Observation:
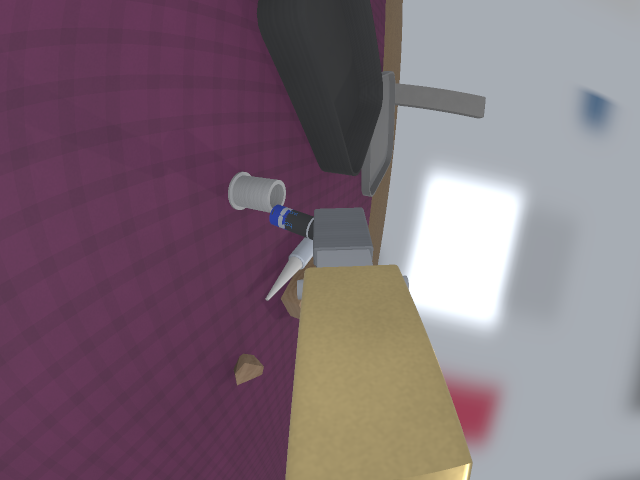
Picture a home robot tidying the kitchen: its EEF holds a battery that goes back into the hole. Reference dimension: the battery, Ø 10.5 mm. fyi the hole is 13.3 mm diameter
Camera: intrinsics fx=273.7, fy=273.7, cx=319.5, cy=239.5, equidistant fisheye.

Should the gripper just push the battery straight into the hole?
Not yet. Swing the battery's rear end 7° toward the top of the picture, pivoting on its tip. Move the battery 9 mm toward the top of the picture and 3 mm to the far side. Then guide it straight in.
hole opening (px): (277, 196)
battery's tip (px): (275, 214)
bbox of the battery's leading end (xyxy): [269, 204, 281, 223]
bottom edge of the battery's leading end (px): (272, 224)
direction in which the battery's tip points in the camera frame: [-0.87, -0.33, 0.37]
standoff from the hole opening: 3 mm
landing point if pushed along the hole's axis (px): (270, 213)
